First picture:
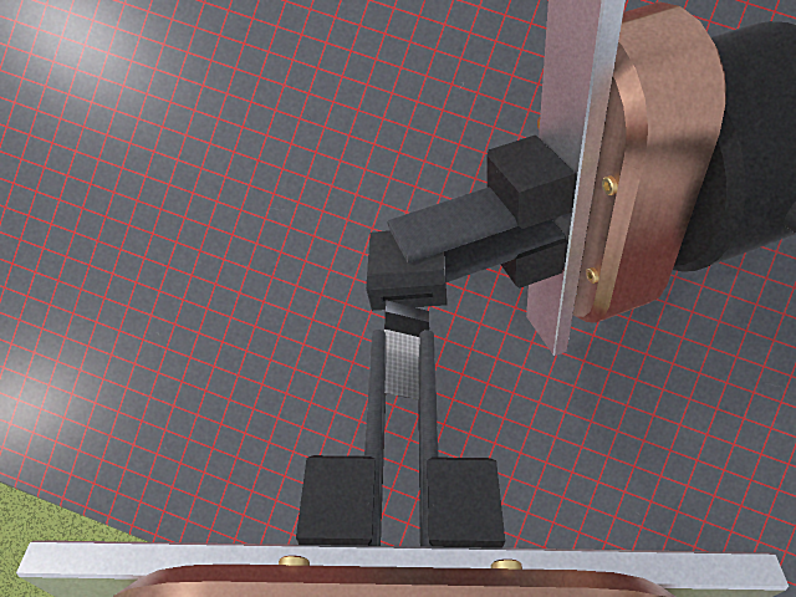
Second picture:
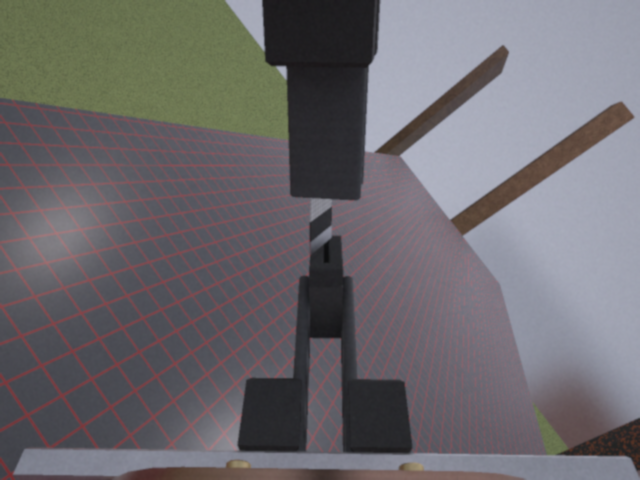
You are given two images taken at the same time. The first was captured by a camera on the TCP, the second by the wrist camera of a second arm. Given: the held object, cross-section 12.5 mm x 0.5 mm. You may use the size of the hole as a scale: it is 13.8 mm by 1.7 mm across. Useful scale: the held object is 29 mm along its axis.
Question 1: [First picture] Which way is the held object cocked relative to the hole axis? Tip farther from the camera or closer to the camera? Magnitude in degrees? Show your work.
If it were straight, the held object would be seen about 49° from end-on
It's seen about 49° from end-on
Its tail end leans 49 - 49 = 0°
So: 0°
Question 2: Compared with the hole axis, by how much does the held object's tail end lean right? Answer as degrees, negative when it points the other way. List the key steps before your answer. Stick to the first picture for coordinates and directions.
Tip at (407, 306)
20 mm back along its center line: (407, 366)
If it were straight, that would be at (407, 366)
The difference has a component of 0.0 px left
At about 4.0 px/mm, that's 0.0 / 4.0 = 0.0 mm
Its tail end leans asin(0.0 / 20) = 0° that way
So: 0
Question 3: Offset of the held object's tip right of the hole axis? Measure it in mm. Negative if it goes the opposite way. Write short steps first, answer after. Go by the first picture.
Tip at (407, 306), hole at (407, 297)
Gap along the axis ≈ 1.6 mm
Pushed straight in, it lands at (407, 301)
Its miss has a component of 0.3 px right
Scale that way ≈ 3.63 px/mm
Offset = 0.3 / 3.63 = 0.1 mm
So: +0.1
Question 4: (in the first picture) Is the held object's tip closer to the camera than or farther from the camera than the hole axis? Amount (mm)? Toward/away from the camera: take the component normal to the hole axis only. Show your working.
The first picture: tip at (407, 306), hole at (407, 297)
The second picture: tip at (321, 245), hole at (326, 250)
Let g be the gap along the axis, d the offset away from the first picture's camera, and s the offset to the right in the first picture
s ≈ 0.1 mm
In the first picture it looks 2.2 mm out along the axis: 0.74 g + 0.67 d = 2.2
In the second picture it looks -1.5 mm across the axis (right is positive): -0.99 d - 0.12 s = -1.5
Solving: g = 1.6 mm, d = 1.5 mm
So: farther, 1.5 mm
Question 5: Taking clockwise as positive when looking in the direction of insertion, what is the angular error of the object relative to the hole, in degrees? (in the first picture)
27°
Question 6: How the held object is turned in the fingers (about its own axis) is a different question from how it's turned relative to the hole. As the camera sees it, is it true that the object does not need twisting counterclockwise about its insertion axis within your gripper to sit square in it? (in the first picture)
No
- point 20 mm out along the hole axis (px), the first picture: (406, 357)
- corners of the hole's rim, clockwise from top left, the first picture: (381, 297), (431, 293), (432, 298), (382, 301)
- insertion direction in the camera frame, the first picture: [0.02, -0.74, 0.67]
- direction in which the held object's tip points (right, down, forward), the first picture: [0.02, -0.74, 0.67]
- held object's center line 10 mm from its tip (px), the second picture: (321, 213)
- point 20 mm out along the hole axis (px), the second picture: (326, 185)
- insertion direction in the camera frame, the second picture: [0.00, 0.89, 0.45]
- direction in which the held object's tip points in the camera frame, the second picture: [0.00, 0.89, 0.45]
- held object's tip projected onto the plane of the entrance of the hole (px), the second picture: (321, 250)
